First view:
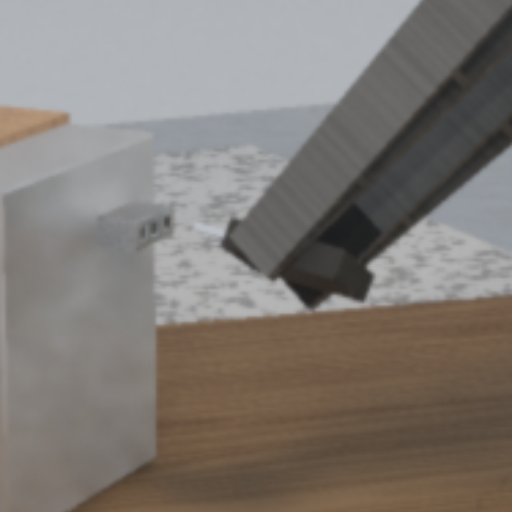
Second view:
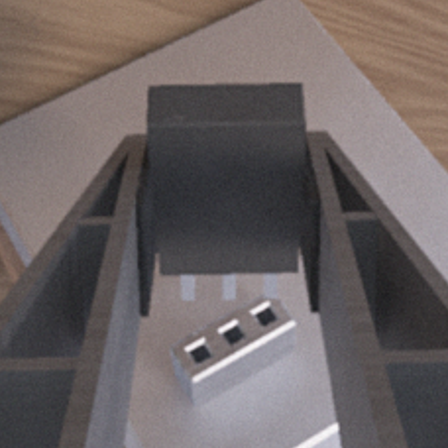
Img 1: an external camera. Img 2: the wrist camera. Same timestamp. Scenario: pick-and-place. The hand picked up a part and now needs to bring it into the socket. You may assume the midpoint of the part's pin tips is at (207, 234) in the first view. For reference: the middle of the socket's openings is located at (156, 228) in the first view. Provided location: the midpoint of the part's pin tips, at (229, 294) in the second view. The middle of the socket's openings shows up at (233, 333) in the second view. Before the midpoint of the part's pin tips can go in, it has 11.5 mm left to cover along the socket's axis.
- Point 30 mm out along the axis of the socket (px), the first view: (291, 245)
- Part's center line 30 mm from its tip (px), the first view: (337, 271)
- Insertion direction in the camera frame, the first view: [-0.89, -0.13, 0.44]
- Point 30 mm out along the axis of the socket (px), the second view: (223, 218)
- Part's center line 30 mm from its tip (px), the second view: (226, 129)
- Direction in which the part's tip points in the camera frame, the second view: [0.01, 0.69, 0.72]
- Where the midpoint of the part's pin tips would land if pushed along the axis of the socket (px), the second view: (232, 333)
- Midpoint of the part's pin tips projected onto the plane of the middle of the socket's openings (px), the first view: (156, 228)
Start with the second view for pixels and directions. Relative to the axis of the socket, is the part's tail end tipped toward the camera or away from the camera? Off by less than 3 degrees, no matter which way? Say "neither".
Away
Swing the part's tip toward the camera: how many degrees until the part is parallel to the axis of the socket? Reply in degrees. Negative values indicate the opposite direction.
-8
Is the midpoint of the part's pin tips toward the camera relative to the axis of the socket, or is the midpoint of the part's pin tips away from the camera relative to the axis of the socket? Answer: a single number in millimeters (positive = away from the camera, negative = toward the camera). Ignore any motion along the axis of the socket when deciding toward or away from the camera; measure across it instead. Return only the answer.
0
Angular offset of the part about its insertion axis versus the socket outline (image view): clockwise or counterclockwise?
clockwise
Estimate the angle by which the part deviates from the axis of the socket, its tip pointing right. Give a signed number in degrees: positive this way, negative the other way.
-2
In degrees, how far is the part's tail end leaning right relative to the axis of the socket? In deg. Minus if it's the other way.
2
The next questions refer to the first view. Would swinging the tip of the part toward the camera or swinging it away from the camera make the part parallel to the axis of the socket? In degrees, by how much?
Toward, 4 degrees
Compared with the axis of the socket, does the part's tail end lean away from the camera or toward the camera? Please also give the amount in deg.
Toward, 4 degrees
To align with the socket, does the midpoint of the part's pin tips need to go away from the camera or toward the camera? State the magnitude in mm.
0 mm
